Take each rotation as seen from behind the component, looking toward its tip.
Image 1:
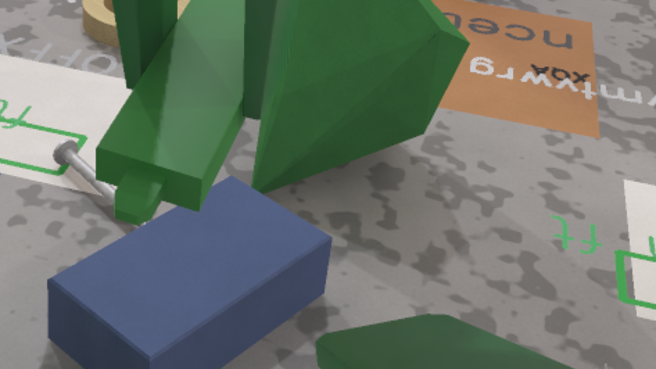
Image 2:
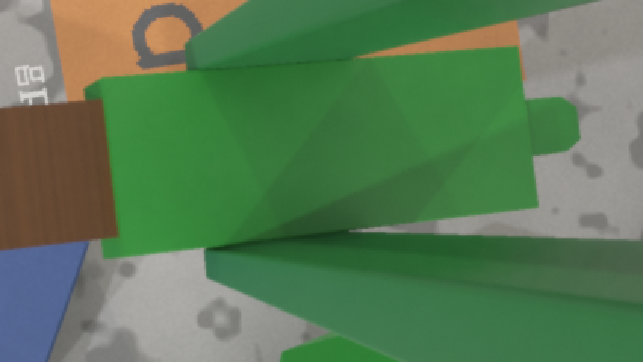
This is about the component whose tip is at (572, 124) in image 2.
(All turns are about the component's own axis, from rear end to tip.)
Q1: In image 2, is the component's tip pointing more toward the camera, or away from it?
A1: Away

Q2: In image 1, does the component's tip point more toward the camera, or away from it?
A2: Toward

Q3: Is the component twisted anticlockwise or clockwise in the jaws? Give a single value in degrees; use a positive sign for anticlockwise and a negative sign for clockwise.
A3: +3.6
